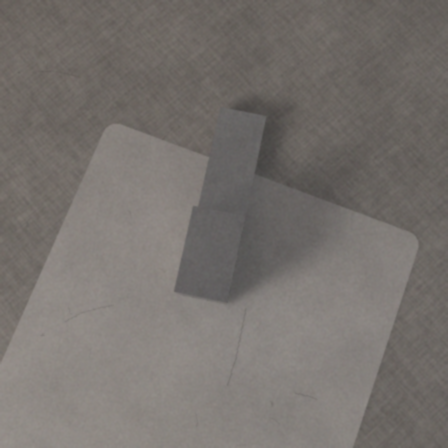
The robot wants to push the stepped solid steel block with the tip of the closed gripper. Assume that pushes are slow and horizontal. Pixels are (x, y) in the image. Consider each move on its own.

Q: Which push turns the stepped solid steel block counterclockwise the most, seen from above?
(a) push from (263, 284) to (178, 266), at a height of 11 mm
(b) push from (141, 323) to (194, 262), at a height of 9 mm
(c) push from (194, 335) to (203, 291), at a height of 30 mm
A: (b)

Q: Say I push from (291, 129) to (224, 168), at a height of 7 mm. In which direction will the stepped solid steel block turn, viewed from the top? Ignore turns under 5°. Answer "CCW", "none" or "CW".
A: CCW

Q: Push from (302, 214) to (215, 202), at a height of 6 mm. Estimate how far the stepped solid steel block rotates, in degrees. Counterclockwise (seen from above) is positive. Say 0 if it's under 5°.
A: 30
